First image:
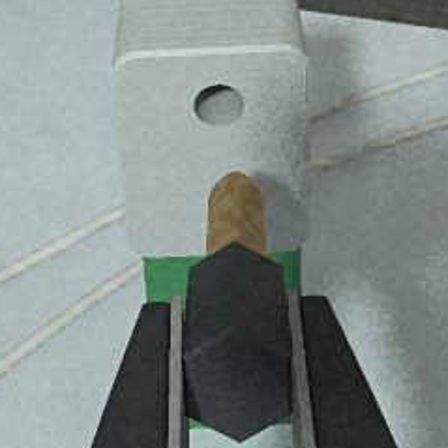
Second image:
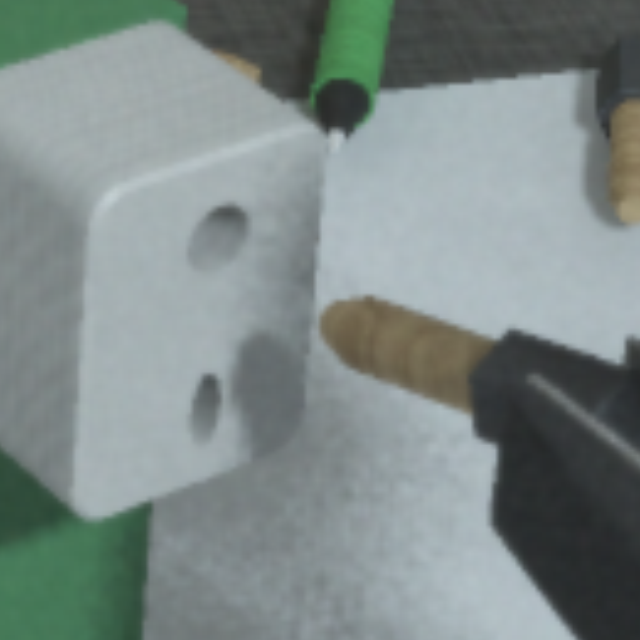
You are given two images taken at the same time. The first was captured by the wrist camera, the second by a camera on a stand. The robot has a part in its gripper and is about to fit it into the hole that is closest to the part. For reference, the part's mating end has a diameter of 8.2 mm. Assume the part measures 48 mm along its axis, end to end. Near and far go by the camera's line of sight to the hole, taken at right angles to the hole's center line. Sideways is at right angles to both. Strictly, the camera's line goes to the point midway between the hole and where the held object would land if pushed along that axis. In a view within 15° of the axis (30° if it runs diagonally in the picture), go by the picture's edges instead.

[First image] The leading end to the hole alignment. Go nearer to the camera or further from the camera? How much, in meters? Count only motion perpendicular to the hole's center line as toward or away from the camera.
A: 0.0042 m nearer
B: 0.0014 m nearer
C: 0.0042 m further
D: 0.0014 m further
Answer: B
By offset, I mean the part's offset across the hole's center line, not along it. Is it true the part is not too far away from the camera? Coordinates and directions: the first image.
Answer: No
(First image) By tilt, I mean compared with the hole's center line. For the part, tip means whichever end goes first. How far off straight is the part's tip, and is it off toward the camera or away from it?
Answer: 16.4°, away from the camera
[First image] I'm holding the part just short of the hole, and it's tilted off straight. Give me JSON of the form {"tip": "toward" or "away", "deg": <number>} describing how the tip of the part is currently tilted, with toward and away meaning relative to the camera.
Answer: {"tip": "away", "deg": 16.4}
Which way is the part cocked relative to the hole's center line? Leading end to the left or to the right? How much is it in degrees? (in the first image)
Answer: Right, 1.5 degrees
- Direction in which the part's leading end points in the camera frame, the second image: [-0.50, -0.11, 0.86]
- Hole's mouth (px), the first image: x=218, y=105
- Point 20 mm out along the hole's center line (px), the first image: x=222, y=188
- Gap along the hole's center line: 0.0184 m
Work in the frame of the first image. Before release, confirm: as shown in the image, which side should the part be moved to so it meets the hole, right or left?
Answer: Left
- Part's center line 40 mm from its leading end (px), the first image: x=237, y=341
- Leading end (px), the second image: x=337, y=323
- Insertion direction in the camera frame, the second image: [-0.54, -0.38, 0.76]
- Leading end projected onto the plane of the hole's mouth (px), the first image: x=231, y=111
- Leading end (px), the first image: x=235, y=187
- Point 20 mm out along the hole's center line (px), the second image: x=333, y=325
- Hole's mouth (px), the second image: x=218, y=239
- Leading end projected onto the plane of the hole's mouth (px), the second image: x=231, y=244
